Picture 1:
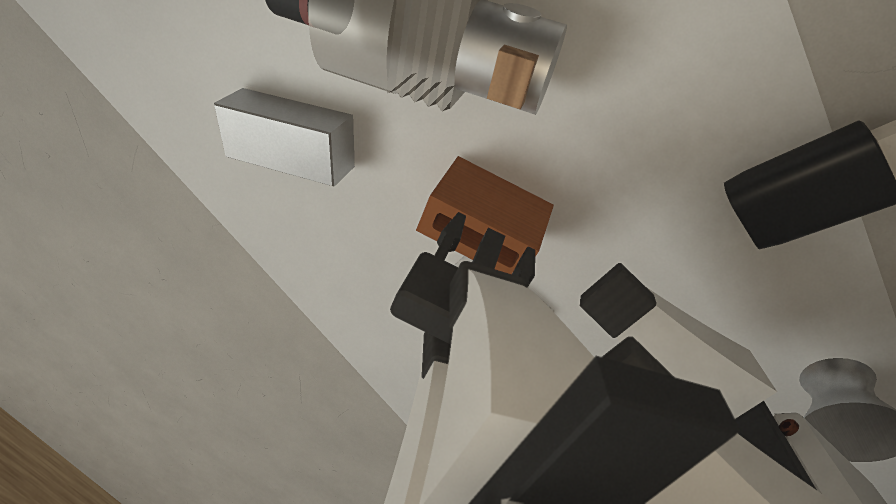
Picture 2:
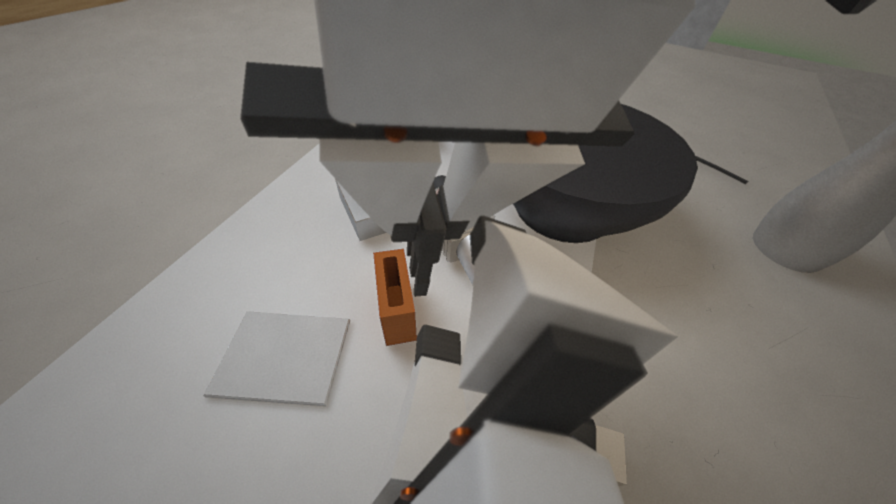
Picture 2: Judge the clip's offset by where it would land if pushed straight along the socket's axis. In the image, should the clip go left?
Yes
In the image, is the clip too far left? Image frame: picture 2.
No
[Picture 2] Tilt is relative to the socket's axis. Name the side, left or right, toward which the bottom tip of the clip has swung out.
left
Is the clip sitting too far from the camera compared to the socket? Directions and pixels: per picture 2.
No
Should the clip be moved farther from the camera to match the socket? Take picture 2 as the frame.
Yes
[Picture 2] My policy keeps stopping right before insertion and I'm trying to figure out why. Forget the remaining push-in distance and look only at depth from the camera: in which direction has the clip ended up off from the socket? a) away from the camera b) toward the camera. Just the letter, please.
b
